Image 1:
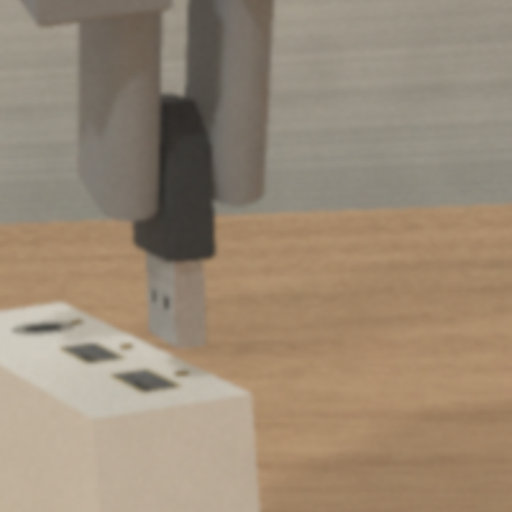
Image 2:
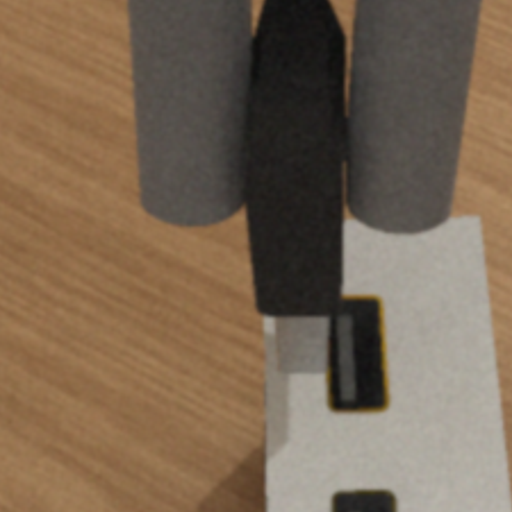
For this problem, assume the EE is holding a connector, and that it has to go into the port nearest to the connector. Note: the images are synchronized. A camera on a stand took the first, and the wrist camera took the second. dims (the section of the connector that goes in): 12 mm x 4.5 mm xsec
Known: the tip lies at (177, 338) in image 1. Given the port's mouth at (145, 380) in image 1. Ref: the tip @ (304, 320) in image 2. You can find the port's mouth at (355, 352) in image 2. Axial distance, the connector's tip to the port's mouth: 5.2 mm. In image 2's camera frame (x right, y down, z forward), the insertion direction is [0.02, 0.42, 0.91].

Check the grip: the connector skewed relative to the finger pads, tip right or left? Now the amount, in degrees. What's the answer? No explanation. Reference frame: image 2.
right, 3°

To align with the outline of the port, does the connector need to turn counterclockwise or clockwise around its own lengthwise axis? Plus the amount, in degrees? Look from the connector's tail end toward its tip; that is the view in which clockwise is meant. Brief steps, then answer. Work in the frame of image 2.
Across its tip, its midline runs from (280, 319) to (328, 320)
Matched to the port, that would run from (280, 321) to (328, 319)
So it's rolled about 3° clockwise
Final answer: counterclockwise, 3°

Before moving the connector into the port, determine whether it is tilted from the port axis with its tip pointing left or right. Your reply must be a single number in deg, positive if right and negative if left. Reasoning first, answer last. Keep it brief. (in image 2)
Tip at (304, 320)
30 mm back along its center line: (295, 81)
If it were straight, that would be at (309, 83)
The difference has a component of 14.1 px left
At about 14.19 px/mm, that's 14.1 / 14.19 = 1.0 mm
Its tail end leans asin(1.0 / 30) = 2° that way, so its tip points right
Final answer: +2
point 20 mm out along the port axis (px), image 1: (134, 237)
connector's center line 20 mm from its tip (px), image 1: (171, 194)
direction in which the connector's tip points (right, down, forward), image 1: [0.05, 0.99, 0.16]
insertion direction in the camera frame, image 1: [0.09, 0.98, 0.16]
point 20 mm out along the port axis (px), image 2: (368, 223)
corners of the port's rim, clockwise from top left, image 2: (326, 298), (379, 297), (386, 409), (331, 410)
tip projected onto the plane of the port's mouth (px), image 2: (303, 349)
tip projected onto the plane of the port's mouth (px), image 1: (180, 376)
